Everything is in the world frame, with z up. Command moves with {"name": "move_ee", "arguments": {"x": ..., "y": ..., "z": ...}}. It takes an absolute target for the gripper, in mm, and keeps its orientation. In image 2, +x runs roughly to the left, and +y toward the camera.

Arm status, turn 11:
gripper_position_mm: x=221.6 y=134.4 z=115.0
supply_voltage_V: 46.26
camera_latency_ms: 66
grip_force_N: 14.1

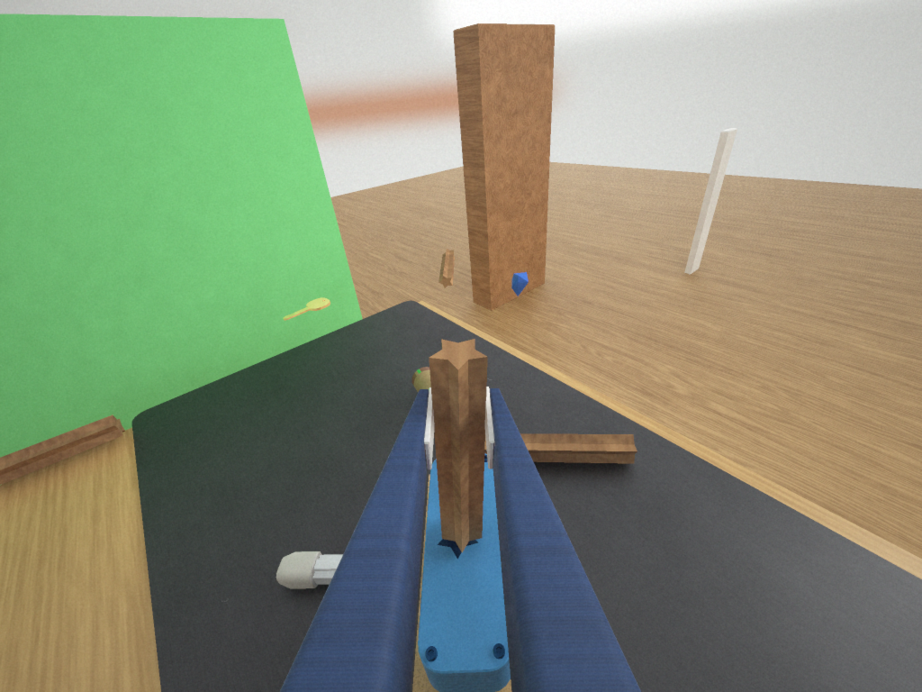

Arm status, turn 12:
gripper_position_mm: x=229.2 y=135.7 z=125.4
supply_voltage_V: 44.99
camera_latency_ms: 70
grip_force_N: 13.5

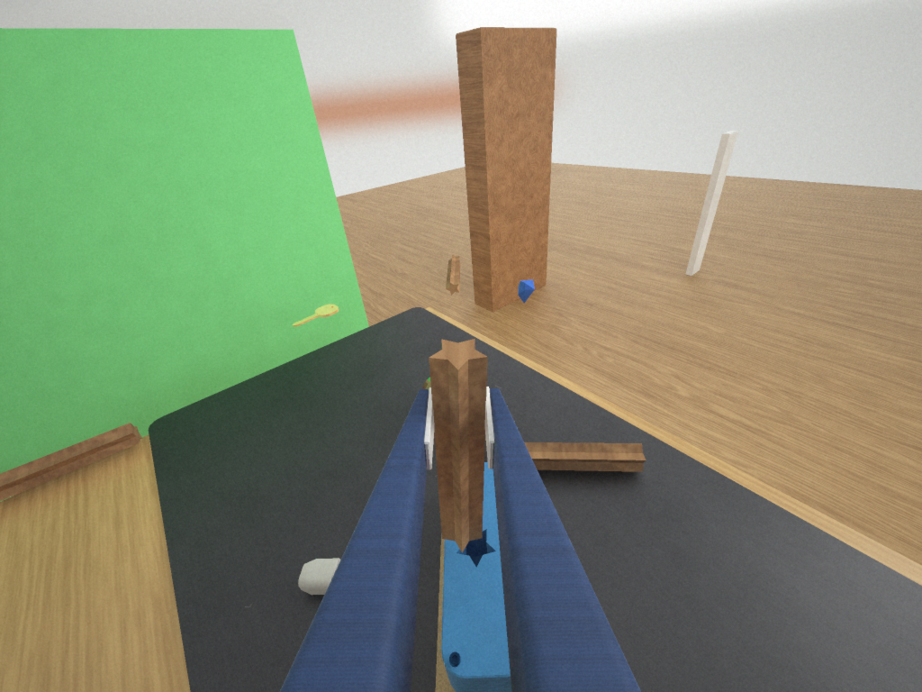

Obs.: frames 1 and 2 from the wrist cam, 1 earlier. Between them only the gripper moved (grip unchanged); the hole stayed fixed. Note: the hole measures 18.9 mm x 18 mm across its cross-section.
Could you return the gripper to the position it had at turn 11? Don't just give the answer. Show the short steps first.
Now at x=229.2 y=135.7 z=125.4
Move by x=-7.6 y=-1.3 z=-10.4
x: 229.2 - 7.6 = 221.6
y: 135.7 - 1.3 = 134.4
z: 125.4 - 10.4 = 115.0
Answer: {"name": "move_ee", "arguments": {"x": 221.6, "y": 134.4, "z": 115.0}}
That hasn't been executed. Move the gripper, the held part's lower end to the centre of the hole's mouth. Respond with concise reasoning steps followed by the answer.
Now at x=229.2 y=135.7 z=125.4
Move by x=-5.5 y=0.1 z=-12.1
x: 229.2 - 5.5 = 223.7
y: 135.7 + 0.1 = 135.8
z: 125.4 - 12.1 = 113.3
Answer: {"name": "move_ee", "arguments": {"x": 223.7, "y": 135.8, "z": 113.3}}
